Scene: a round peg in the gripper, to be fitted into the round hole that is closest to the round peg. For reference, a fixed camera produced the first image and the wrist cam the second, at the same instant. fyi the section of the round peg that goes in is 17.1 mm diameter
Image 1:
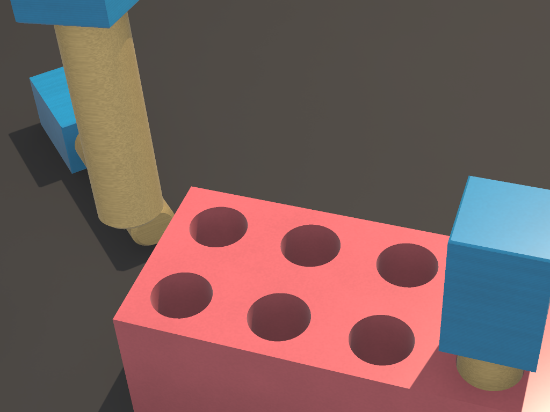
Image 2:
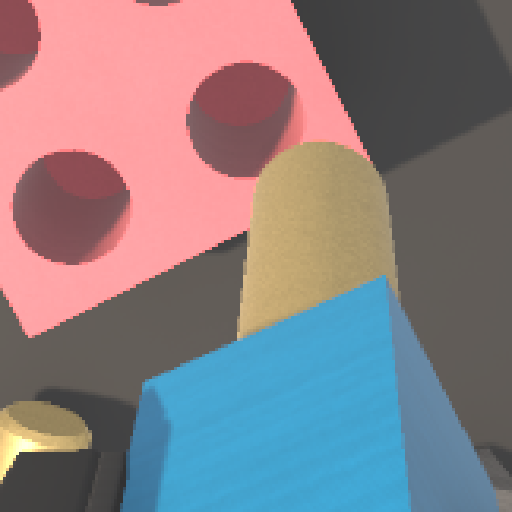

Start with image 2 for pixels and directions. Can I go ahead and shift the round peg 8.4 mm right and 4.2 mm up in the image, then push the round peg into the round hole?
Not yet. That move goes the wrong way. Swing the round peg's tail end 4° right and 8° up in the image, pivoting on its tip. Shift the round peg 8.4 mm left and 4.2 mm up in the image. Then push it straight in.
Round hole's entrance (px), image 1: (181, 294)
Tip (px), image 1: (131, 213)
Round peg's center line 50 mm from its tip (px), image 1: (94, 36)
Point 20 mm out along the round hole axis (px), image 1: (173, 244)
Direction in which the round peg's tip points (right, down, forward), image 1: [0.10, 0.83, 0.56]
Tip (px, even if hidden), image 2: (319, 200)
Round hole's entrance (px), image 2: (246, 120)
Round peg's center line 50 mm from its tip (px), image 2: (321, 391)
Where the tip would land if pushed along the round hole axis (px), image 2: (302, 147)
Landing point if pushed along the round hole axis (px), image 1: (149, 303)

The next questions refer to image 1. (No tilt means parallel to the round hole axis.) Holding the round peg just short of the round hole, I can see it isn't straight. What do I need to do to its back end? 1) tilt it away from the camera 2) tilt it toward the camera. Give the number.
2

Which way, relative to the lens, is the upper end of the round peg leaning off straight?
Away from the lens
